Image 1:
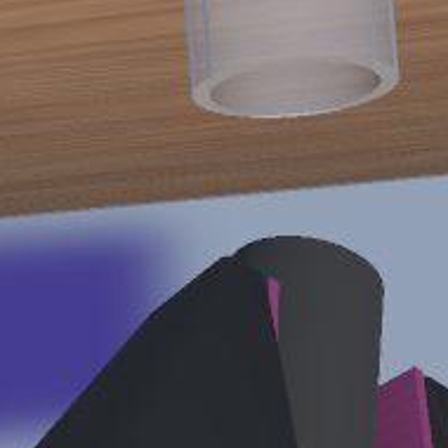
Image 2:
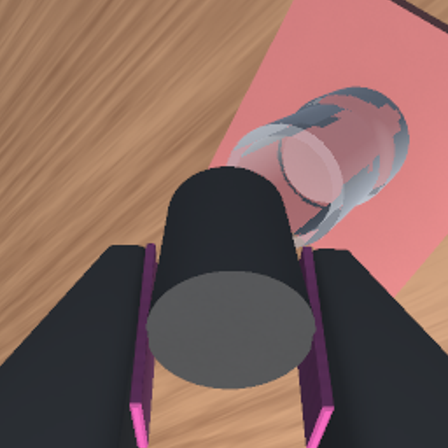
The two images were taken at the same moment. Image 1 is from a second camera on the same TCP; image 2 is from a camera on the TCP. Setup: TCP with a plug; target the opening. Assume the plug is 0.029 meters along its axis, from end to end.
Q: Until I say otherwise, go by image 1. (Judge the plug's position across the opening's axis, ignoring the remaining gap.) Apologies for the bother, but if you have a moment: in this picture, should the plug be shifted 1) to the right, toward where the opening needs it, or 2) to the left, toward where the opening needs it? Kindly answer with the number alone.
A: 1

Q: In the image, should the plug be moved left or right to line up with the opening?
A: Right

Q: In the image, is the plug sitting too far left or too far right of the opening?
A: Left

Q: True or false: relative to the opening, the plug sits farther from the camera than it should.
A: True

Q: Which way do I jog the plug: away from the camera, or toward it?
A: toward

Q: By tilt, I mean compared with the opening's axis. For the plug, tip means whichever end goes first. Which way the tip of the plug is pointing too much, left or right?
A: It points too much to the right.

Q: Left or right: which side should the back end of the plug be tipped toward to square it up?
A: Right

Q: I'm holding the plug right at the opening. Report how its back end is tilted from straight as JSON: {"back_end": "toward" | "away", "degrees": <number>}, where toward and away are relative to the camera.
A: {"back_end": "toward", "degrees": 30.8}

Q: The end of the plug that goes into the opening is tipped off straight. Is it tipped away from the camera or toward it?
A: away
